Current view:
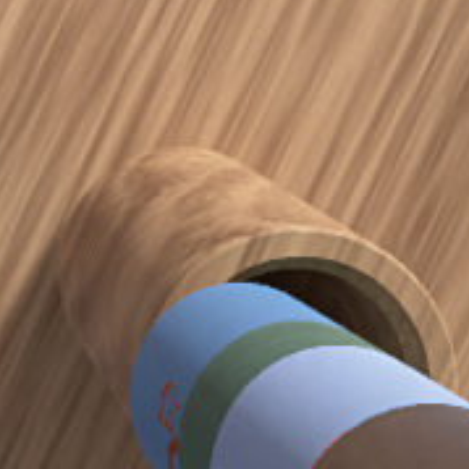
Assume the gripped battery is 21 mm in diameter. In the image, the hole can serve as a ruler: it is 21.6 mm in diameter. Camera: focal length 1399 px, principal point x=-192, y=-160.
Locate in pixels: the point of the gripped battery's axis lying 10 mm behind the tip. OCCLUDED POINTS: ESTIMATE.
x=280, y=431
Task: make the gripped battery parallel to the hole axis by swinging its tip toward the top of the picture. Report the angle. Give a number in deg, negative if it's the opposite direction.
3
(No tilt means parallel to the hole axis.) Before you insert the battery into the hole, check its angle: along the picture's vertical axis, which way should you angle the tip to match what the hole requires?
Up
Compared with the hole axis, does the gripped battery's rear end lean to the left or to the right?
Right
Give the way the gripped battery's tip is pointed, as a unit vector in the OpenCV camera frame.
[-0.06, 0.08, 0.99]
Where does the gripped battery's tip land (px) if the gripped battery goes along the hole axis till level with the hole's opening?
x=235, y=392
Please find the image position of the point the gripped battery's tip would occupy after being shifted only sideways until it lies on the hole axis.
x=305, y=390
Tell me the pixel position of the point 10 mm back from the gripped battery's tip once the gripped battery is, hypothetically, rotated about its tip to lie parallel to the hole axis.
x=276, y=438
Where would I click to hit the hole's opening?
x=301, y=387
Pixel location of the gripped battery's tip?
x=238, y=395
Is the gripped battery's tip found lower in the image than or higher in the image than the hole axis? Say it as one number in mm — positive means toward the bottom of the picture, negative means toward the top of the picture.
0.4
